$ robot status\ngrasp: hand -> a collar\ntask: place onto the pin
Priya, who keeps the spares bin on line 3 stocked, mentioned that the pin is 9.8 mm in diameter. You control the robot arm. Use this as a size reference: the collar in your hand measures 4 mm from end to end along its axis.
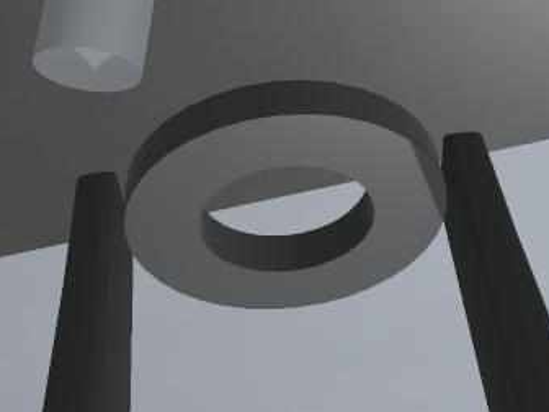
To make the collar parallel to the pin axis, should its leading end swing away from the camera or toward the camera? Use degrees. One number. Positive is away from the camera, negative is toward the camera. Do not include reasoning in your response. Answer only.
-21

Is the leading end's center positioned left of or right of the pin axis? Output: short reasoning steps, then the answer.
Leading end at (283, 185), pin at (87, 70)
Gap along the axis ≈ 6.9 mm
Pushed straight on, it lands at (289, 116)
Its miss has a component of 206.2 px right
Scale that way ≈ 10.77 px/mm
Offset = 206.2 / 10.77 = 19.1 mm
Final answer: right

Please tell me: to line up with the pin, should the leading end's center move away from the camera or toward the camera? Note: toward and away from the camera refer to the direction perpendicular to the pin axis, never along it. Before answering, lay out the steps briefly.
Leading end at (283, 185), pin at (87, 70)
Gap along the axis ≈ 6.9 mm
Pushed straight on, it lands at (289, 116)
Its miss has a component of 19.7 px away from the camera
Scale that way ≈ 4.08 px/mm
Offset = 19.7 / 4.08 = 4.8 mm
Final answer: toward

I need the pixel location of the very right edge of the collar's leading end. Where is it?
(433, 189)

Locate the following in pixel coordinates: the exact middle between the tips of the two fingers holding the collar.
(283, 185)

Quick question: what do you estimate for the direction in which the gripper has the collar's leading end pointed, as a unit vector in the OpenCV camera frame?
[-0.09, -0.67, 0.74]

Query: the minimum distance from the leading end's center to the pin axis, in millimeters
19.7 mm
